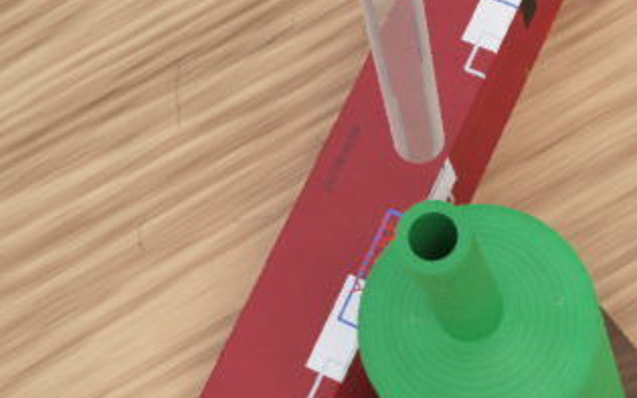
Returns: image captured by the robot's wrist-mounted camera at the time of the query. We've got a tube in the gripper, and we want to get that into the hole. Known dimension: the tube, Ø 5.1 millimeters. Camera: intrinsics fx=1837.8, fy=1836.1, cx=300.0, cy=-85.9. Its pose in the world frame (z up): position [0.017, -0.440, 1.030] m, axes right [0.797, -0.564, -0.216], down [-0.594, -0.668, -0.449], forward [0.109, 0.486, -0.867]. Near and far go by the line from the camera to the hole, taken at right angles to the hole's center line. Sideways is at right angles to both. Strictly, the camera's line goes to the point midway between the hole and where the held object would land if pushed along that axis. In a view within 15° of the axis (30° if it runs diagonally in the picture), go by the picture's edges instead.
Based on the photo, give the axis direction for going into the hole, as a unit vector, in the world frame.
[0.00, 0.00, -1.00]

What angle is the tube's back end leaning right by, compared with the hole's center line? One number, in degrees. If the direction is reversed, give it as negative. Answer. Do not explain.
4

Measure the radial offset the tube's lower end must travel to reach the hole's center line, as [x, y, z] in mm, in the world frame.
[-3.4, -0.4, 0.0]

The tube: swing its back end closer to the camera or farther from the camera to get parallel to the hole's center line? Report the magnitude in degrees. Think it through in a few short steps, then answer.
If it were straight, the tube would be seen about 22° from end-on
It's seen about 18° from end-on
Its back end leans 22 - 18 = 4° closer to the camera, so its leading end points farther from the camera
So: 4° farther

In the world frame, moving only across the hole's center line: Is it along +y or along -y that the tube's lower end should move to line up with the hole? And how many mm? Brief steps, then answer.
Move right ≈ -3.2 mm, along [0.98, -0.21, 0.00]
Move farther from the camera ≈ -1.1 mm, along [0.21, 0.98, 0.00]
y: -3.2 × -0.21 + -1.1 × 0.98 = -0.4 mm
So: 0.4 mm -y

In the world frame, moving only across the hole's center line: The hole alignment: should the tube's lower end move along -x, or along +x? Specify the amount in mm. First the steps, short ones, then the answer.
Move right ≈ -3.2 mm, along [0.98, -0.21, 0.00]
Move farther from the camera ≈ -1.1 mm, along [0.21, 0.98, 0.00]
x: -3.2 × 0.98 + -1.1 × 0.21 = -3.4 mm
So: 3.4 mm -x

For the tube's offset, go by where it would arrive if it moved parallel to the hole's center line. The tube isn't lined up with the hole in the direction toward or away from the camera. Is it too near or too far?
Too far

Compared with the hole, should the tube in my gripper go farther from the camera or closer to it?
It should go closer to the camera.
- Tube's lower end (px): (418, 139)
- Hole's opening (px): (432, 236)
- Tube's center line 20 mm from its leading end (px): (405, 73)
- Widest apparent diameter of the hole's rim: 51 px
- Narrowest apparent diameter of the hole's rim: 48 px
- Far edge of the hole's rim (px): (422, 214)
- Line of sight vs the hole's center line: 19°
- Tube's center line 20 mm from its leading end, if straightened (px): (384, 64)
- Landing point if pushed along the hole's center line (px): (454, 215)
